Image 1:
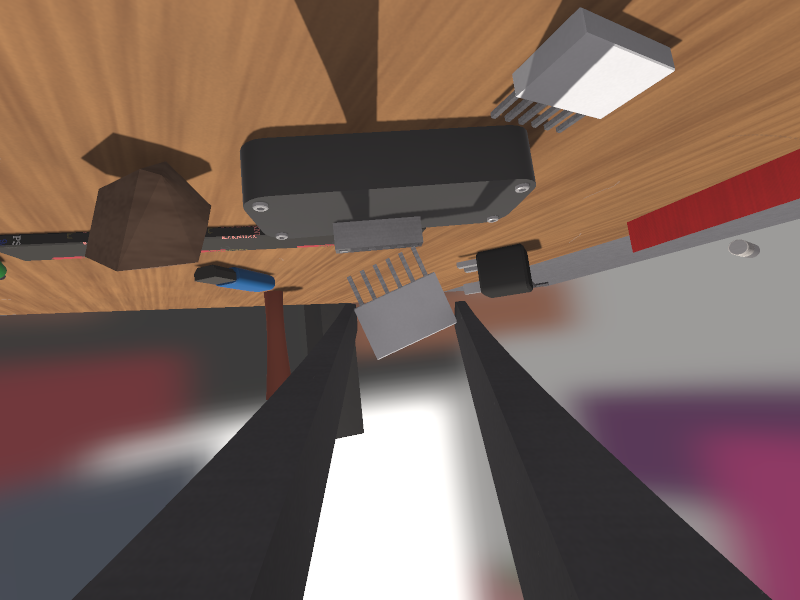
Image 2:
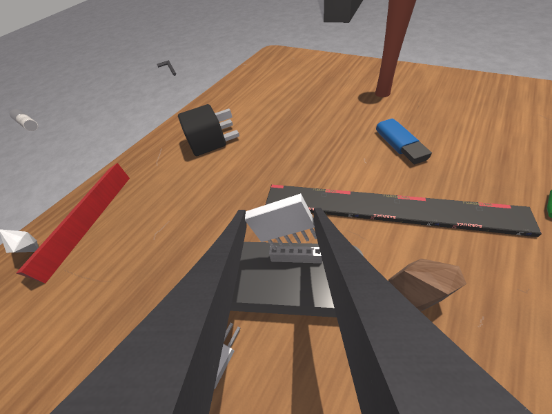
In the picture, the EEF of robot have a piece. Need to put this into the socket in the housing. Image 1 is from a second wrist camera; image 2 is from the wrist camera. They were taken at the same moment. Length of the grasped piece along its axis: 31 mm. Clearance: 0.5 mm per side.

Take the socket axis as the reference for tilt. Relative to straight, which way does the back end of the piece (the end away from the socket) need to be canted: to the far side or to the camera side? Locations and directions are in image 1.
Camera side

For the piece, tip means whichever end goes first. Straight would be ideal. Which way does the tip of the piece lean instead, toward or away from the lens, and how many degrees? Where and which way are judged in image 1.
Toward the lens, 9°

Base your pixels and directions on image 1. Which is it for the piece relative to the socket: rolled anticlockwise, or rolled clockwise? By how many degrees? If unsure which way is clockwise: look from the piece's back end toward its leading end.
anticlockwise, 6°

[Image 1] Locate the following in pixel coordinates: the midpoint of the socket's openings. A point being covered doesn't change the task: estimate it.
(379, 247)

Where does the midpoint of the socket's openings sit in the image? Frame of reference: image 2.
(295, 250)

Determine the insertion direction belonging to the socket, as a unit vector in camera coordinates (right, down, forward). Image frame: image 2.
[0.11, 0.62, 0.78]

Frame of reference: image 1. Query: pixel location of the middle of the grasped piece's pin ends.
(380, 261)

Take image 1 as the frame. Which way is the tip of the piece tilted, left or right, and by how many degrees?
Left, 19 degrees

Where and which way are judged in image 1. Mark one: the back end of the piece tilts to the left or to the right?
right

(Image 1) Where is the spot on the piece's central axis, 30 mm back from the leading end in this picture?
(415, 336)

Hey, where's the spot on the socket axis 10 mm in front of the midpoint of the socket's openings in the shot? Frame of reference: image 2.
(294, 242)

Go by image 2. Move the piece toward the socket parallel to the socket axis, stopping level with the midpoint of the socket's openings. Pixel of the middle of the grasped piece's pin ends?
(295, 247)

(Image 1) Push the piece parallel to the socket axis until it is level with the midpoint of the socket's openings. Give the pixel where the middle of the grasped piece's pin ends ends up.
(379, 249)

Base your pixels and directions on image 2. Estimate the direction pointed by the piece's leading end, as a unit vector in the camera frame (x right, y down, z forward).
[0.42, 0.68, 0.60]

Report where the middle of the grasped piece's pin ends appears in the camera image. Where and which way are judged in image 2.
(295, 243)

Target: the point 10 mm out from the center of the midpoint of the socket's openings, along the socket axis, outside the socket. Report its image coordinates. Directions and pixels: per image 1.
(382, 275)

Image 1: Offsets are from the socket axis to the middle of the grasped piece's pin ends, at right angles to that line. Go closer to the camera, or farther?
Closer.

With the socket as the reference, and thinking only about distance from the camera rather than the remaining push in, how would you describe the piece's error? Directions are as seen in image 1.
Further from the camera than the target

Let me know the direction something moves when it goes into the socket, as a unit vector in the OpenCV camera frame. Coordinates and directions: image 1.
[-0.11, -0.98, 0.14]

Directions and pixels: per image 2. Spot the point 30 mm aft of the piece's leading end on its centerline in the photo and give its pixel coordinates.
(272, 208)

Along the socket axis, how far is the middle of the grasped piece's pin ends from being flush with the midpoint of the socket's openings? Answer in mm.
4.5 mm
